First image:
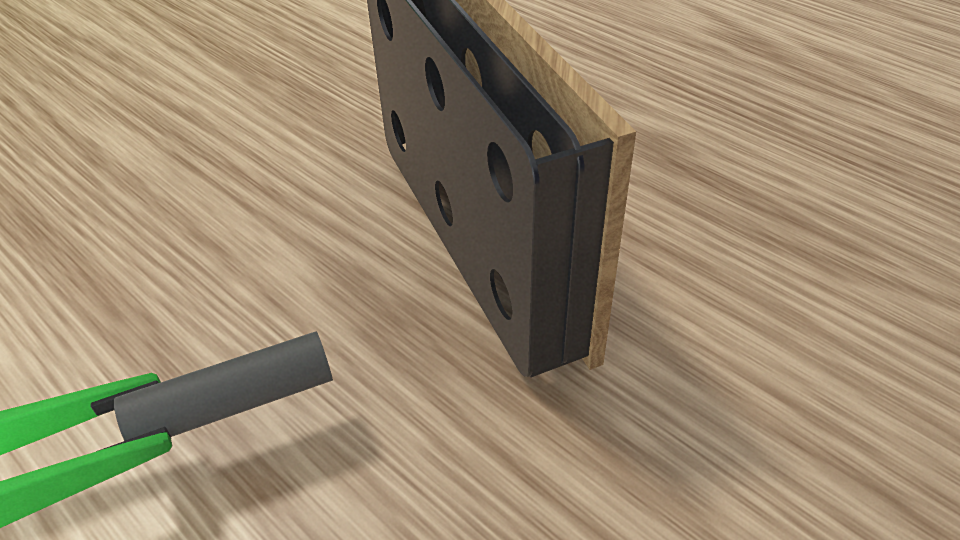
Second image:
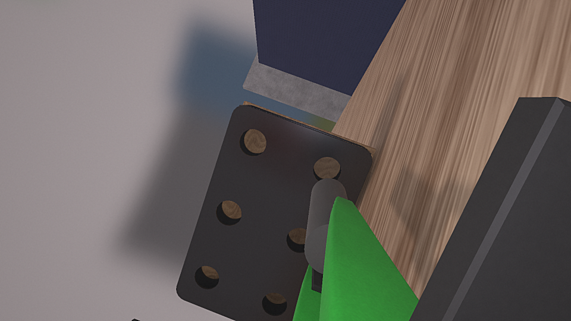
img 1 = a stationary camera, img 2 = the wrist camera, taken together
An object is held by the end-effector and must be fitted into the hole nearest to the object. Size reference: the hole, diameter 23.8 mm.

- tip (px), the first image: (324, 355)
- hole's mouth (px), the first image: (500, 294)
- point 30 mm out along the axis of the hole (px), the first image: (437, 316)
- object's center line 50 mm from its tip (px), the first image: (202, 397)
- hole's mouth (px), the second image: (327, 170)
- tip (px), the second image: (328, 195)
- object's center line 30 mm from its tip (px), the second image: (329, 210)
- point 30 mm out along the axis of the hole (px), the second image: (327, 178)
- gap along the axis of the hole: 80.6 mm
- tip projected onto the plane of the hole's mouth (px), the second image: (327, 169)
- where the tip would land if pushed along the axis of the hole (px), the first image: (501, 295)
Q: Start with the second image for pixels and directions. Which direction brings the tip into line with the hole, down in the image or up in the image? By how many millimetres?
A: down, 0.9 mm
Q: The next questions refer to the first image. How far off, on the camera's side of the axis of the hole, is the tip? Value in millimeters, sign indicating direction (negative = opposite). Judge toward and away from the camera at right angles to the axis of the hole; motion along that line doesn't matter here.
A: 0.7
